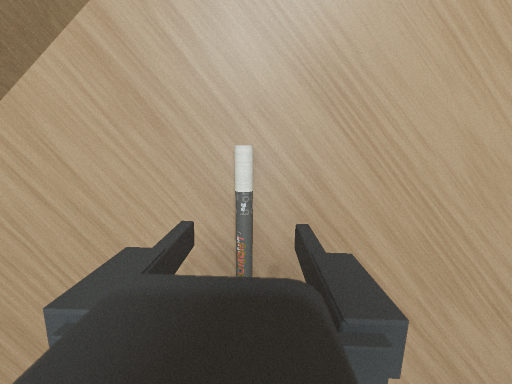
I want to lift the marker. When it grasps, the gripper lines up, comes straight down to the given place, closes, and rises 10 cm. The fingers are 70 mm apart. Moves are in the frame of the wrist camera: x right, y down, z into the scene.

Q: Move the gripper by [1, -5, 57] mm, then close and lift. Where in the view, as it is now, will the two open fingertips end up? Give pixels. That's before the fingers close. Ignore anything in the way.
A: [211, 217] and [285, 219]

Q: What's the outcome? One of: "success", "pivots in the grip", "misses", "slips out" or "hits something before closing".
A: success

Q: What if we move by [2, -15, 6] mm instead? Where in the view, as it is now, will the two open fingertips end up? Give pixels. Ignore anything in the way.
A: [199, 211] and [295, 213]

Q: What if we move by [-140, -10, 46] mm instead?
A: [52, 212] and [129, 215]

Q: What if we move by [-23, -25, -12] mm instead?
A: [153, 198] and [261, 200]

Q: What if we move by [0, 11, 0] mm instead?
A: [194, 249] and [294, 252]
